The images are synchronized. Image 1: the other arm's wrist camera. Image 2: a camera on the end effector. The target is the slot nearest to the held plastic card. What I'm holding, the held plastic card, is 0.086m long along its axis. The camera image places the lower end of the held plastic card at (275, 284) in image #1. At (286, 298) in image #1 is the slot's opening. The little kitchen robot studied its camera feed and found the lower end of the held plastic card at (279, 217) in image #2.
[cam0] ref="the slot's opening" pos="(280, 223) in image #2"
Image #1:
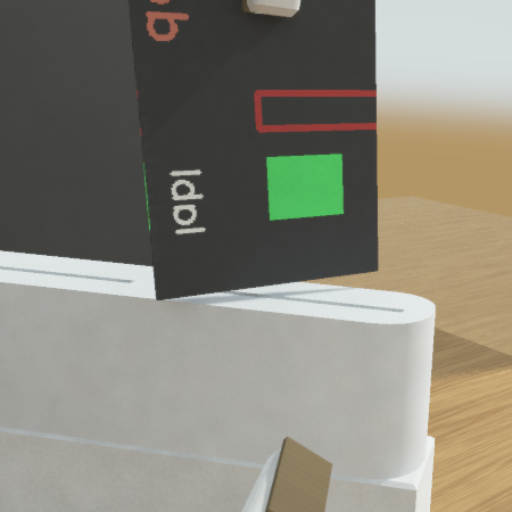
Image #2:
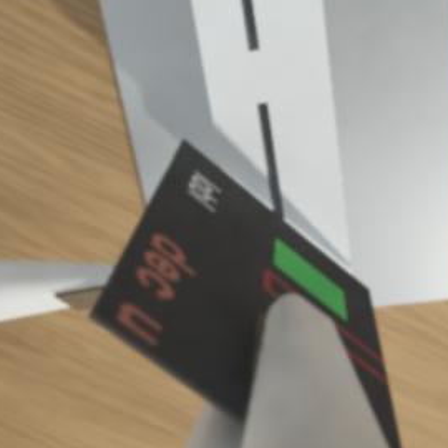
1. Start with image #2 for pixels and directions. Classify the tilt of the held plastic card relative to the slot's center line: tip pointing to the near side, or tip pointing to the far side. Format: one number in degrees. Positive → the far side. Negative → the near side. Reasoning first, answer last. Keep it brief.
Tip at (279, 217)
30 mm back along its center line: (276, 269)
If it were straight, that would be at (275, 277)
The difference has a component of 8.1 px to the near side
At about 4.75 px/mm, that's 8.1 / 4.75 = 1.7 mm
Its rear end leans asin(1.7 / 30) = 3° that way, so its tip points to the far side
So: 3
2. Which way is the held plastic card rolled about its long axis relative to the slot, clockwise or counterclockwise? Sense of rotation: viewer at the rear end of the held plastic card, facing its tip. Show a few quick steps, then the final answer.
Across its tip, its midline runs from (187, 143) to (363, 286)
Matched to the slot, that would run from (262, 102) to (293, 320)
So it's rolled about 42° counterclockwise
So: Counterclockwise
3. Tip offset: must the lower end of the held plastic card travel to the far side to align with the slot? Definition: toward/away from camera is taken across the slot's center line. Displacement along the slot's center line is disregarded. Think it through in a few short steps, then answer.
Image #2: tip at (279, 217), slot at (280, 223)
Image #1: tip at (275, 284), slot at (286, 298)
Let g be the gap along the axis, d the offset away from image #2's camera, and s the offset to the right in image #2
s ≈ -0.3 mm
In image #2 it looks -1.3 mm out along the axis: 0.39 g + 0.92 d = -1.3
In image #1 it looks 3.2 mm out along the axis: 0.96 g - 0.14 d + 0.25 s = 3.2
Solving: g = 3.0 mm, d = -2.7 mm
So: Yes
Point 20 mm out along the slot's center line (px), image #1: (286, 213)
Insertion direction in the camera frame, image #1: [-0.06, 0.96, 0.29]
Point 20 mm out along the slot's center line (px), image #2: (278, 261)
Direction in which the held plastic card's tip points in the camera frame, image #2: [0.01, -0.42, 0.91]
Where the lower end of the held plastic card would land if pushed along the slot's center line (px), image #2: (279, 212)
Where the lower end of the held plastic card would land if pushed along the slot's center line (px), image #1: (275, 297)
